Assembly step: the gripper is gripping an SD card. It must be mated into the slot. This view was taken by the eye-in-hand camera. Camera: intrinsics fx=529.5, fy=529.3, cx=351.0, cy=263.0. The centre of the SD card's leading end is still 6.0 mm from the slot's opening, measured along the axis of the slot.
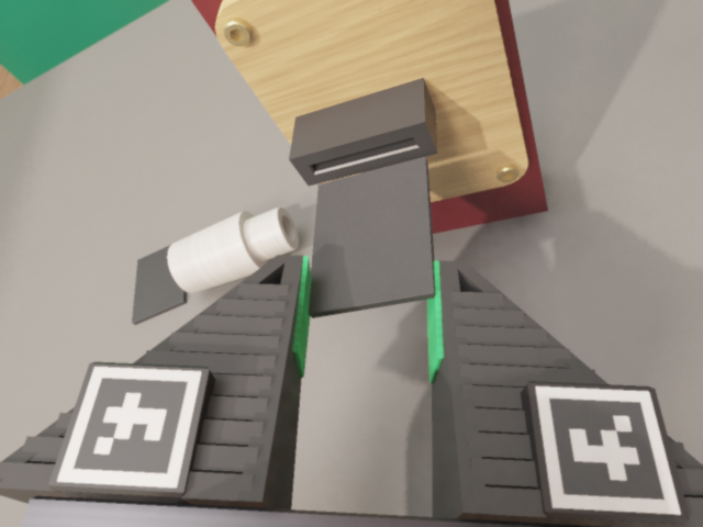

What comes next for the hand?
Move the SD card 2 mm left and 1 mm away from the camera. Then slide it straight in.
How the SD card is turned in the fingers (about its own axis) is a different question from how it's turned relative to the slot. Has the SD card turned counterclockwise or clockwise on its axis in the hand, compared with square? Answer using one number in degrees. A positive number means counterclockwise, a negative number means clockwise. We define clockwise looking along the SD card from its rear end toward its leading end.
22
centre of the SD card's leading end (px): [371, 173]
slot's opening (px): [362, 156]
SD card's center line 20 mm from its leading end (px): [370, 251]
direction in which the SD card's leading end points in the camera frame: [0.03, -0.84, 0.55]
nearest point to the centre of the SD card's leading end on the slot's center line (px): [360, 177]
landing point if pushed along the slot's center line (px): [372, 153]
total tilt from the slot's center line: 1°
